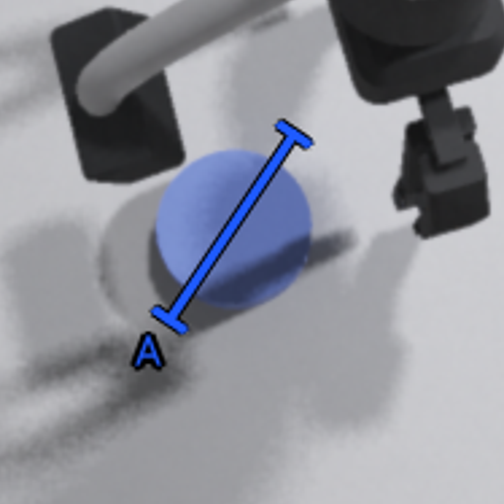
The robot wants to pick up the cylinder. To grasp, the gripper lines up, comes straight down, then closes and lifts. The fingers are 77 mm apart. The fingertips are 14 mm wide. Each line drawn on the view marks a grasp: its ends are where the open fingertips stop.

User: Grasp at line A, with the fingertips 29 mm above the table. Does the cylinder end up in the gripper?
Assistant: No.
